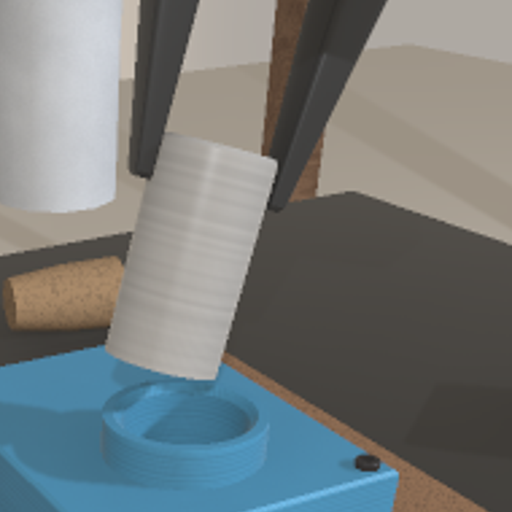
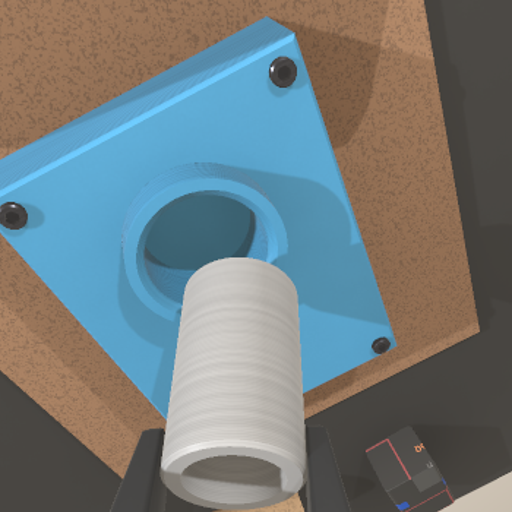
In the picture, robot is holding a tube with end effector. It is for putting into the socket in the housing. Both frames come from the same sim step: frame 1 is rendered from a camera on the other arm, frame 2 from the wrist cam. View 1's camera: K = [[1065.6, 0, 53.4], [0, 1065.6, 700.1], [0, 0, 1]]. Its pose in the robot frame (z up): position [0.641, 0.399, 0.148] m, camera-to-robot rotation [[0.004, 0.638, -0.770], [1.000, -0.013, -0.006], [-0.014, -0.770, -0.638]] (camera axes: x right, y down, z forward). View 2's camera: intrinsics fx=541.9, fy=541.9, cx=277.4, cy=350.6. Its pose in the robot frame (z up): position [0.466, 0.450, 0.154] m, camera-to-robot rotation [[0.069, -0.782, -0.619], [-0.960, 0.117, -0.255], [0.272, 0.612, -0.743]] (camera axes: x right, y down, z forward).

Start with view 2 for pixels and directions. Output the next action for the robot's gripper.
Tilt the tube's tail end 17.0 deg right and 7.0 deg toward the camera, pivoting on its tip. Move the tube 3.5 mm left and 8.3 mm toward the camera. Then slide it straight in.
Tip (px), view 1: [160, 362]
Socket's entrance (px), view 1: [185, 412]
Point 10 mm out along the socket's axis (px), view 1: [188, 372]
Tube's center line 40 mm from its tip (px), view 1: [208, 181]
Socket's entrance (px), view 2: [209, 258]
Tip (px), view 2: [241, 300]
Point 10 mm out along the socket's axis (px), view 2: [217, 279]
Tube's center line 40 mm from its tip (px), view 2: [235, 447]
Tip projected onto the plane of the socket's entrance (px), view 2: [232, 280]
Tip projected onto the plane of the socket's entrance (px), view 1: [158, 400]
